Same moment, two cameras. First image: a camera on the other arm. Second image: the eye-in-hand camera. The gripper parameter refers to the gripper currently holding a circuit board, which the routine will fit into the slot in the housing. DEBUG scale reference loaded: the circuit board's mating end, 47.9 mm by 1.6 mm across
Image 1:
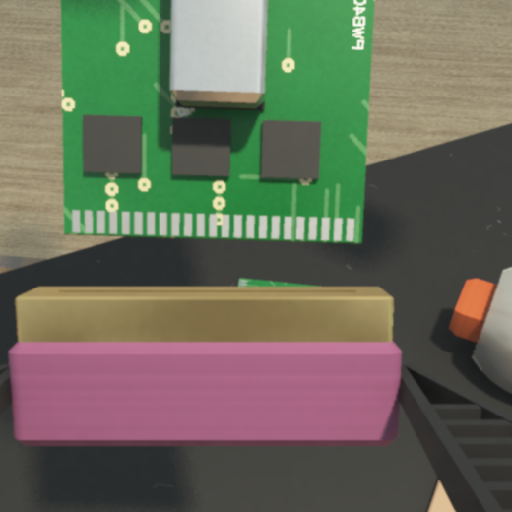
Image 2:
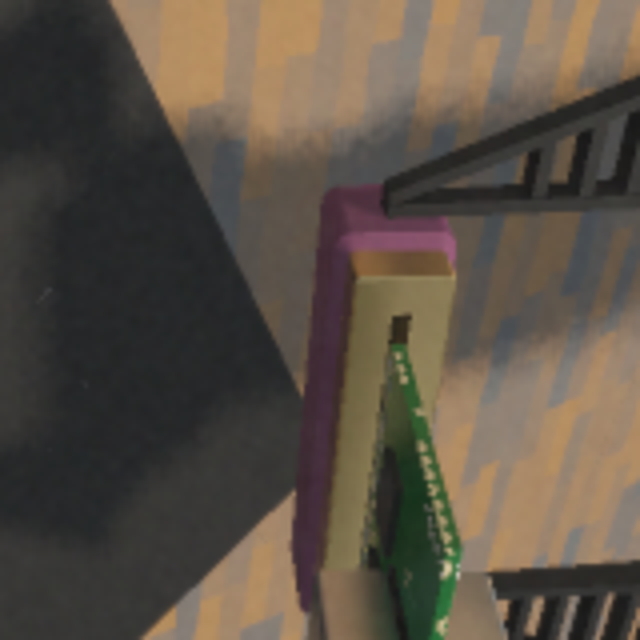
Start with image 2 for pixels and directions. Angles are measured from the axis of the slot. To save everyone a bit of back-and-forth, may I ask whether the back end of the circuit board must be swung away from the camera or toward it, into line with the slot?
Away
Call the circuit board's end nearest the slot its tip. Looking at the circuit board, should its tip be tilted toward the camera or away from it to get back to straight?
toward
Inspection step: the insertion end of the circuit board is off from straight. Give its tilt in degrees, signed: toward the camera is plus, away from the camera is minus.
-2°
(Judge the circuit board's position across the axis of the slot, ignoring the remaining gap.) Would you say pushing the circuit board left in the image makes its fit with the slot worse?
Yes
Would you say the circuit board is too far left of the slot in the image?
Yes
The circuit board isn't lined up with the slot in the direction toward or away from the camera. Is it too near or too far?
Too near
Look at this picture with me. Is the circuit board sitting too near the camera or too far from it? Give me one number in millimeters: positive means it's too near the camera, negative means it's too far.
+1.5 mm
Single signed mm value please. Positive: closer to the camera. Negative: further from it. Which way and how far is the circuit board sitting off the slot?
1.5
